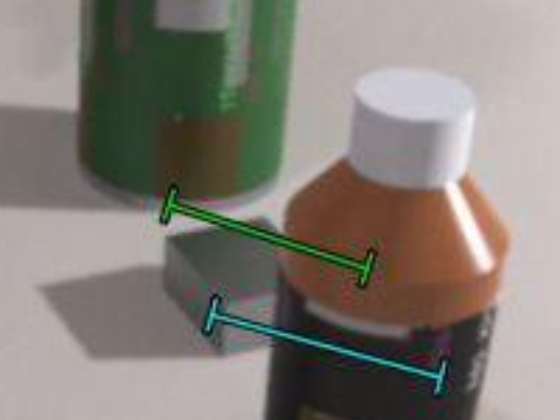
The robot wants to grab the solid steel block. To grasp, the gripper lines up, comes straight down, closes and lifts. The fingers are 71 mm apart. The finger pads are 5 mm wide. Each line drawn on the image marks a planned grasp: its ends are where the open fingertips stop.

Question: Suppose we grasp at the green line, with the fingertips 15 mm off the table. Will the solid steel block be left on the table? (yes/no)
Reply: yes
